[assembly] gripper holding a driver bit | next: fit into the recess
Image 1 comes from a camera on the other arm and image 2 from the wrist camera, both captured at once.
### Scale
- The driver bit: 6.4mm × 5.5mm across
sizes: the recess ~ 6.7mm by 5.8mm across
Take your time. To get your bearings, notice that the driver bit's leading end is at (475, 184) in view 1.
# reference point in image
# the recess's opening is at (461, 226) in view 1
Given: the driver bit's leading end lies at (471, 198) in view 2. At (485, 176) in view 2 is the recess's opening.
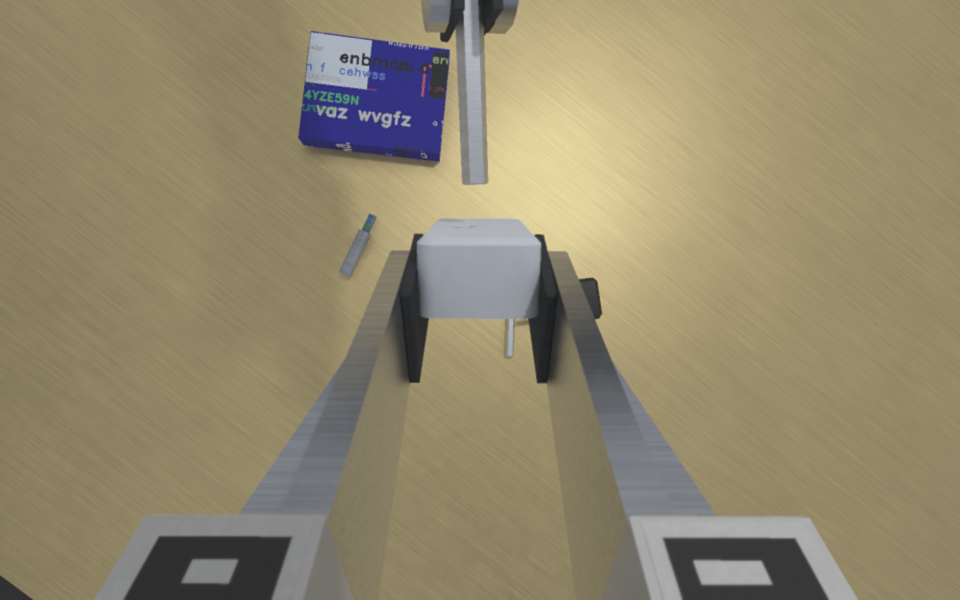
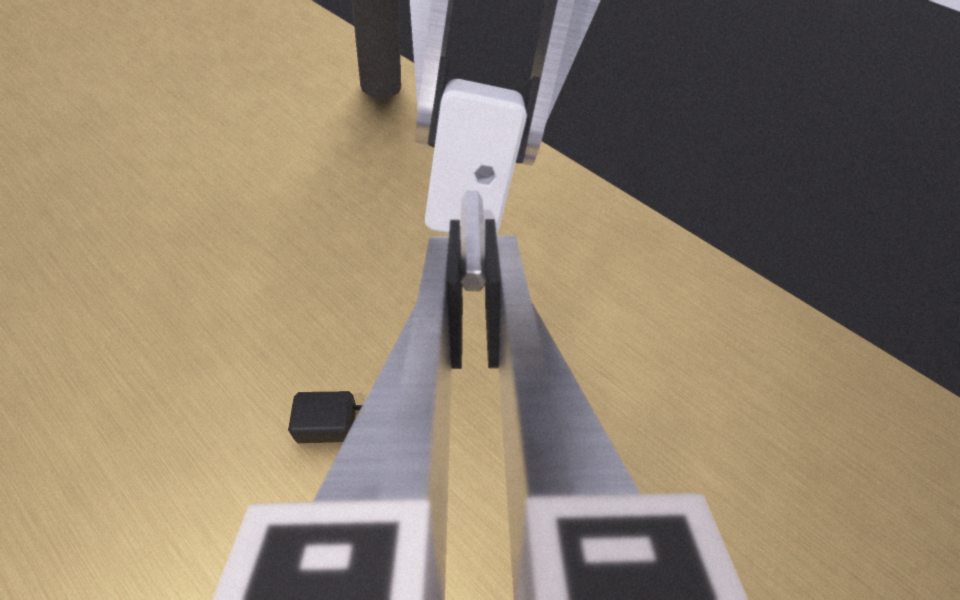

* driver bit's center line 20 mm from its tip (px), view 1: (472, 94)
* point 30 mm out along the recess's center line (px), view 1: (461, 89)
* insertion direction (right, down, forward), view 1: [0.00, 0.97, 0.25]
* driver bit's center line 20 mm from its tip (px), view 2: (472, 231)
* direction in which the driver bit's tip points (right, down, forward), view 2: [-0.02, -0.60, 0.80]
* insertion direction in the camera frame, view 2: [0.02, -0.59, 0.81]
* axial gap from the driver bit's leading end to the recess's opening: 10 mm
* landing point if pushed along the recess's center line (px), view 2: (472, 185)
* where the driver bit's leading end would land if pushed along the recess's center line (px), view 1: (475, 224)

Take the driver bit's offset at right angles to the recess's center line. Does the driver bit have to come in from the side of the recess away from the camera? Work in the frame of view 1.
Yes

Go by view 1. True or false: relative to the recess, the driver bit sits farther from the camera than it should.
True

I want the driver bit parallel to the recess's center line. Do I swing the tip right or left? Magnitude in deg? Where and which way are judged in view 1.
2° left

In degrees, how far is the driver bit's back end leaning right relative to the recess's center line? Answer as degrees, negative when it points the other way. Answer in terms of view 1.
-2

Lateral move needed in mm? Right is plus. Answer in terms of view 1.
-3 mm

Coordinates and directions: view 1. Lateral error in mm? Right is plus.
3 mm

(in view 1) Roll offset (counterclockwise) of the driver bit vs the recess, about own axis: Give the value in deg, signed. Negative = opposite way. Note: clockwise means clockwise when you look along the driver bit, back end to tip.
9

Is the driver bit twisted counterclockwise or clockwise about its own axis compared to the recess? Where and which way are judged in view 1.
counterclockwise
